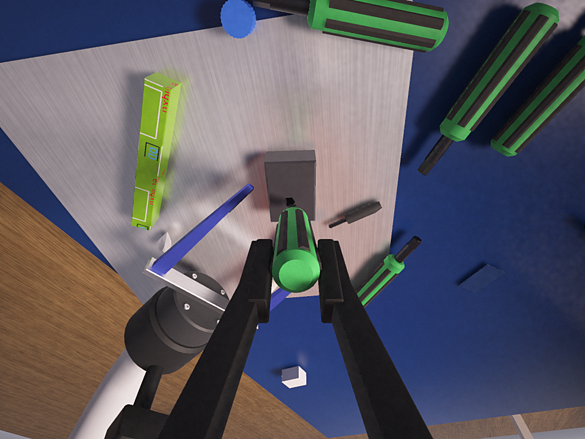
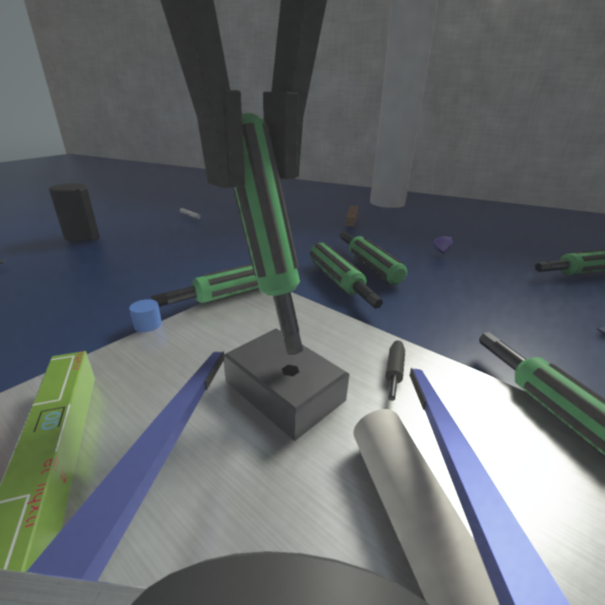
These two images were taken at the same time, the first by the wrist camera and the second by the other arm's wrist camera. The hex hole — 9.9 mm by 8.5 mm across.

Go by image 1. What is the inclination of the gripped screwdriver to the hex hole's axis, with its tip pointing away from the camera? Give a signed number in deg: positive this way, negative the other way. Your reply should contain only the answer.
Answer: 22

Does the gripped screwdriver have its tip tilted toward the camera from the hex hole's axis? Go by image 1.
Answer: no

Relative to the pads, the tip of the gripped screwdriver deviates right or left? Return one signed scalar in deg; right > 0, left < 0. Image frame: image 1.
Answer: -1

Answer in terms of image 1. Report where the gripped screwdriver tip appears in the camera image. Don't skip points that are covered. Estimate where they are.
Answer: [292, 209]

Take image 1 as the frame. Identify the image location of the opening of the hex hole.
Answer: [289, 202]

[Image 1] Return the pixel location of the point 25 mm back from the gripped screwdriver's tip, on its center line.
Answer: [293, 217]

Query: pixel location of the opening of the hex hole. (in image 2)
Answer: [290, 370]

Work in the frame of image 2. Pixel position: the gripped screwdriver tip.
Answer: [295, 351]

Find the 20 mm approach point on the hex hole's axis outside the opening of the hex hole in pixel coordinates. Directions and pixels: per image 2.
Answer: [291, 338]

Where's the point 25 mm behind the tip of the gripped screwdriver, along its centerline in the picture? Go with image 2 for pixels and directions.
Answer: [284, 304]

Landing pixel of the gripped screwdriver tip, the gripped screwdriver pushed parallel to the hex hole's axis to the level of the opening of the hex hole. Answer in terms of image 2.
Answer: [294, 367]

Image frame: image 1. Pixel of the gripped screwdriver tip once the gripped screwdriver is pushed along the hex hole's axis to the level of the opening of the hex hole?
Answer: [292, 201]
